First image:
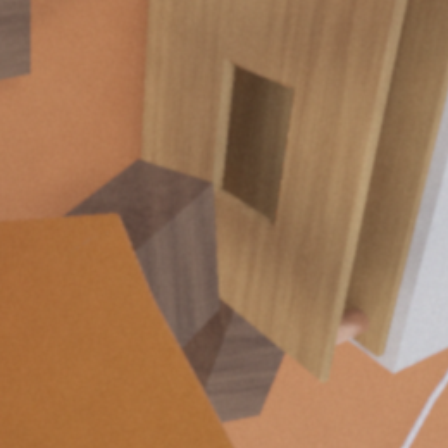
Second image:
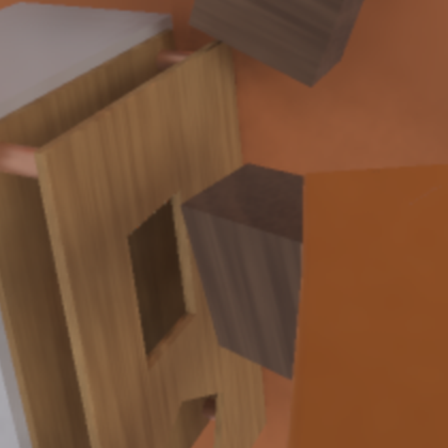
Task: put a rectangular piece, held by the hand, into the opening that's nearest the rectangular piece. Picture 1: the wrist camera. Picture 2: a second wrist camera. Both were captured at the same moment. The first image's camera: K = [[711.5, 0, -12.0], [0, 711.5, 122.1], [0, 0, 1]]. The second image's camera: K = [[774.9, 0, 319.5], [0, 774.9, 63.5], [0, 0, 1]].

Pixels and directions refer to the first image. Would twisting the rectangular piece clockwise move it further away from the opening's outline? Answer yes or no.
No
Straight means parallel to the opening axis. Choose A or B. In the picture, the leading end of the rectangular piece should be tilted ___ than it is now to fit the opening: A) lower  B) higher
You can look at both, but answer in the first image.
A
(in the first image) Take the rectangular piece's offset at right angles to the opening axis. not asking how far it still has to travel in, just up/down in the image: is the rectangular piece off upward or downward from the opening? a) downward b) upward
a
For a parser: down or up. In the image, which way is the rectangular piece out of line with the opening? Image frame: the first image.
down
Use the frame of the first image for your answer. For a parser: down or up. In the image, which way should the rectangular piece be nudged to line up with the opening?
up
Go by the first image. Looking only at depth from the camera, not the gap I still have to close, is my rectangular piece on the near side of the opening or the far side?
It's on the far side.
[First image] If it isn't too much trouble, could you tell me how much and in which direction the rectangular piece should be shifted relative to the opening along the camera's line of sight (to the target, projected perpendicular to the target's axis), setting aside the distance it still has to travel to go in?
5 mm toward the camera
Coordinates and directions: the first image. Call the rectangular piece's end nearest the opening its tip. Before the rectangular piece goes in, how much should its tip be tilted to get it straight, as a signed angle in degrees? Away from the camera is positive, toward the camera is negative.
-10.0°
